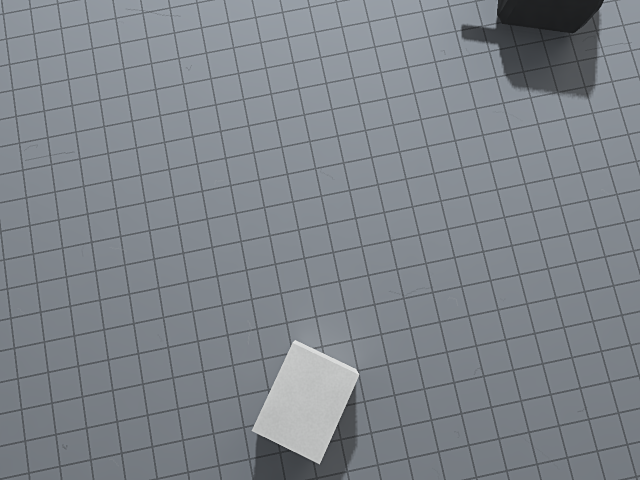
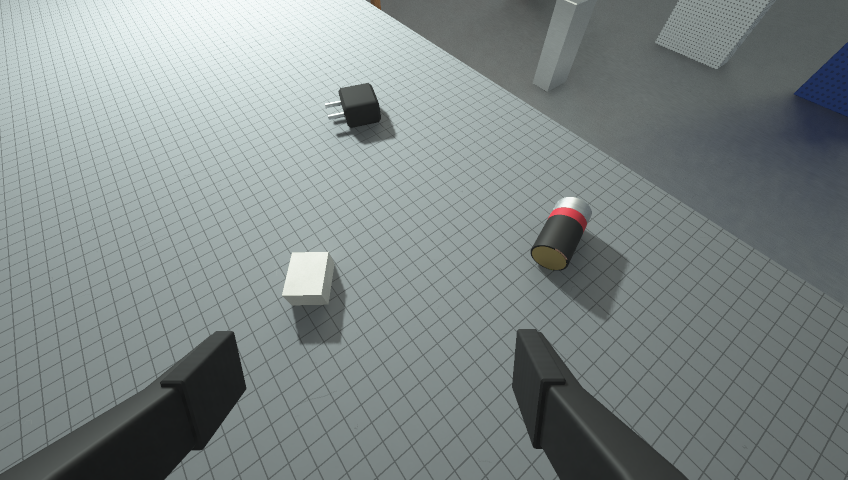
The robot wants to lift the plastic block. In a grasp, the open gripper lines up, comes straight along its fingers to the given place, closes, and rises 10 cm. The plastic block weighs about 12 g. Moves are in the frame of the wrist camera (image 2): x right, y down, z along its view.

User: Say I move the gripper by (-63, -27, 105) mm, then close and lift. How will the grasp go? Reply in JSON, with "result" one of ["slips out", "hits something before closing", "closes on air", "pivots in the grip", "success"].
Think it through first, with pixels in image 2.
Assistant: Open fingertips: (237, 258) and (371, 256)
Their height above the table: 24 mm
Way in: clear.
The fingers overlap it by 1 mm from their tips.
Width at the pads: 24 mm
Once gripped, the pads press on it head-on.
Weight: about 12 g
Center of mass: (310, 278)
The pads can hold that.
Answer: {"result": "success"}

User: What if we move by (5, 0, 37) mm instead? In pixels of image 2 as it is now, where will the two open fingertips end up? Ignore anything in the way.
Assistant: (301, 328) and (501, 327)

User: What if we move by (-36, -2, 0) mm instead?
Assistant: (130, 355) and (402, 353)

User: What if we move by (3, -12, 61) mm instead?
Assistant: (316, 291) and (486, 290)

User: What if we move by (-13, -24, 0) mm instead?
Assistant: (199, 285) and (472, 283)

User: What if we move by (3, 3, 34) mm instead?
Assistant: (294, 338) and (499, 337)

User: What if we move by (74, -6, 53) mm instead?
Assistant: (454, 306) and (634, 305)

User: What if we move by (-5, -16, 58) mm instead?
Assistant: (297, 285) and (471, 284)

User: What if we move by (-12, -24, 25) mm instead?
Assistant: (248, 277) and (466, 275)
